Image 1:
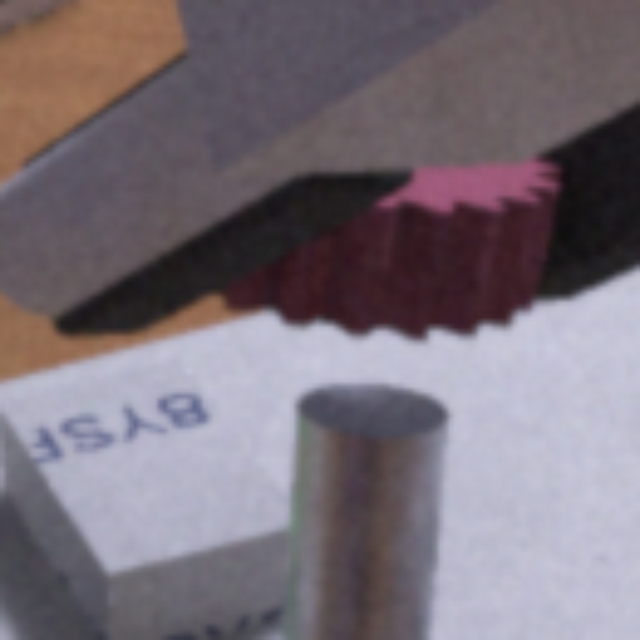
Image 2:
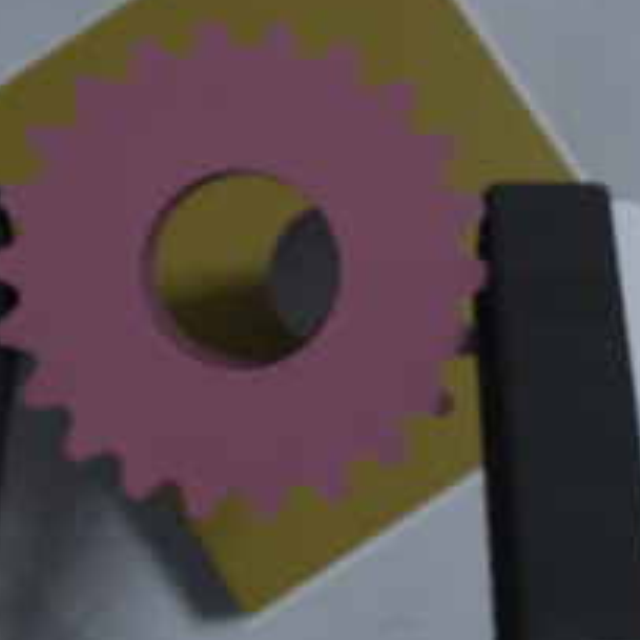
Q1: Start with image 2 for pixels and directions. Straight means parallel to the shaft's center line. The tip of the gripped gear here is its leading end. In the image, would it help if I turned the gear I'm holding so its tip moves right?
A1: Yes

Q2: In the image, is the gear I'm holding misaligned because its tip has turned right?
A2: No

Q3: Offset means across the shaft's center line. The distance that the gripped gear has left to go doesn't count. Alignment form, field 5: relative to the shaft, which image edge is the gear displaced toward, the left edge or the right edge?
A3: Left edge

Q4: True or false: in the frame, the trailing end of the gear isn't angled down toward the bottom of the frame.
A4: False

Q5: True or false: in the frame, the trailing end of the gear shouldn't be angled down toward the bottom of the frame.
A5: True

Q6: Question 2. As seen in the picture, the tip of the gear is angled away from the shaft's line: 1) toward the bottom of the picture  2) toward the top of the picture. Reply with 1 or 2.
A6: 2
